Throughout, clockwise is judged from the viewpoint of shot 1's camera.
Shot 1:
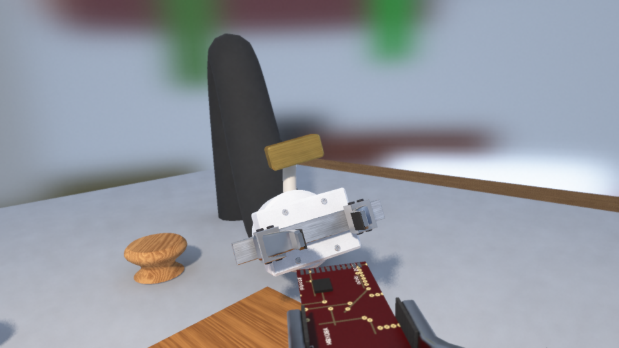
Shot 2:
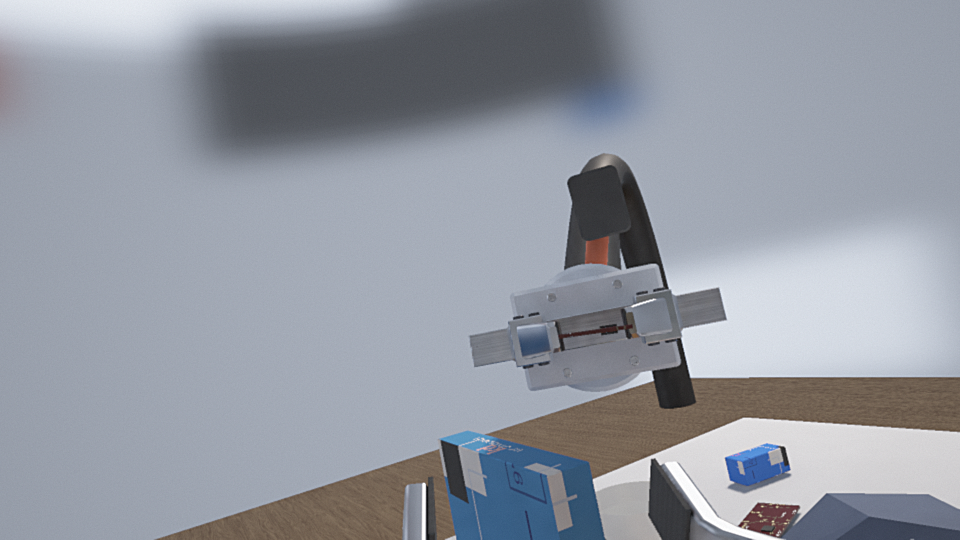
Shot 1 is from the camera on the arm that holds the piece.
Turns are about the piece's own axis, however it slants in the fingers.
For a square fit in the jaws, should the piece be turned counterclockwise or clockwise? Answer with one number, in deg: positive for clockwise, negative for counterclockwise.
3
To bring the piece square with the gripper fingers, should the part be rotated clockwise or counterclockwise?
Clockwise
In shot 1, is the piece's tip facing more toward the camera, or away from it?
Away
